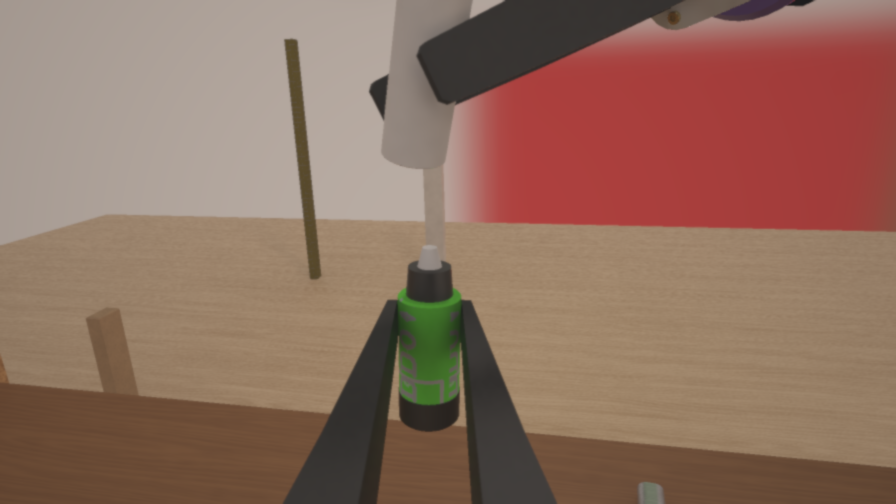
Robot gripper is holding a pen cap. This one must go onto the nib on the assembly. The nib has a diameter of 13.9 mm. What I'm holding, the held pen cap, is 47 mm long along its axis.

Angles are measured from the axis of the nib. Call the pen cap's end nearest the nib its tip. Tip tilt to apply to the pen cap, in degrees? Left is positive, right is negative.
-8°

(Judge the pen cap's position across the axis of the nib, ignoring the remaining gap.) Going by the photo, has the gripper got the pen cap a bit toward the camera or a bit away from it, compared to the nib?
A bit toward the camera, 2.2 mm.

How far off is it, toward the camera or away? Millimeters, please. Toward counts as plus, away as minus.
+2.2 mm

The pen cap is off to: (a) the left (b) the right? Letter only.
a

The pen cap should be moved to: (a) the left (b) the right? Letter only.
b

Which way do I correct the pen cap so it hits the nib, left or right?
right

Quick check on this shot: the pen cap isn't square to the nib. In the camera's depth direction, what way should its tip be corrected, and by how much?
Toward the camera, 14°

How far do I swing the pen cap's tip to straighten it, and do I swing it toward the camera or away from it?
14°, toward the camera
